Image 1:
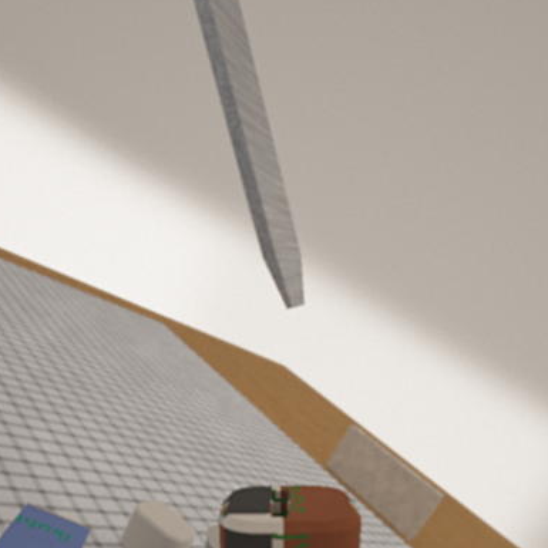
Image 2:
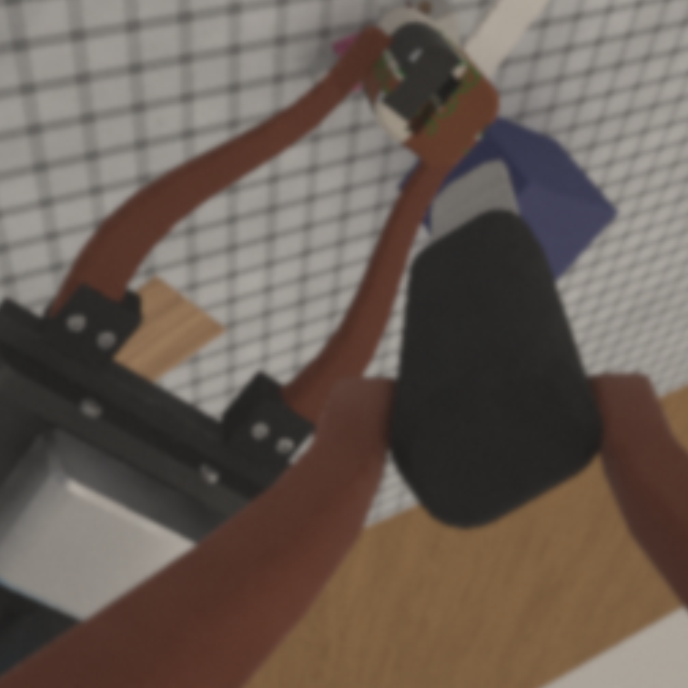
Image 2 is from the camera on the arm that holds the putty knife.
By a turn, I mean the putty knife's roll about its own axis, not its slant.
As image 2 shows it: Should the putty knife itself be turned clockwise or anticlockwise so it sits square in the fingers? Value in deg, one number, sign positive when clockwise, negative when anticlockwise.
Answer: 30.4

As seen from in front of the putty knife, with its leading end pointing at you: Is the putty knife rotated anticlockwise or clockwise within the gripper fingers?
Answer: clockwise

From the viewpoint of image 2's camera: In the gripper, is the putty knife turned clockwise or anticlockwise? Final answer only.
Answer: anticlockwise

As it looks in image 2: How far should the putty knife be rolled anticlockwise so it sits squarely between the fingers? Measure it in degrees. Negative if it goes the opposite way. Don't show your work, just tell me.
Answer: -30.4
